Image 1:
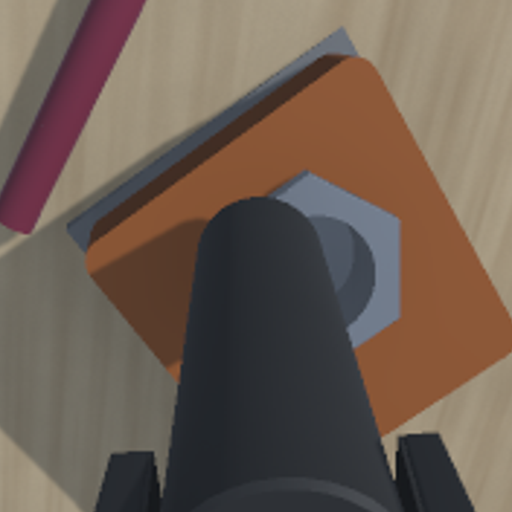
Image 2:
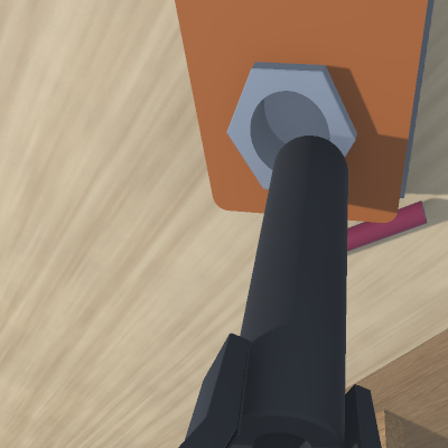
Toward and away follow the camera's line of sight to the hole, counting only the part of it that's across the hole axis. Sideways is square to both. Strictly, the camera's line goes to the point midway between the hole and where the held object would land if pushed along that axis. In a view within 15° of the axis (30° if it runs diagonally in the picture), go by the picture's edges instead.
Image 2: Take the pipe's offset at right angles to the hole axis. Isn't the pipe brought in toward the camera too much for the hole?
No
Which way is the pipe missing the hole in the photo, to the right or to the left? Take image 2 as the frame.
It's missing it to the right.
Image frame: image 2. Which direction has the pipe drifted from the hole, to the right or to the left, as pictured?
It has drifted to the right.
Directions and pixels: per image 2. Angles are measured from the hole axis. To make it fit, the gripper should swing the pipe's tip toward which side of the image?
Right
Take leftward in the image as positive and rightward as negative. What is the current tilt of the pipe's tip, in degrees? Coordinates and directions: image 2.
6.3°
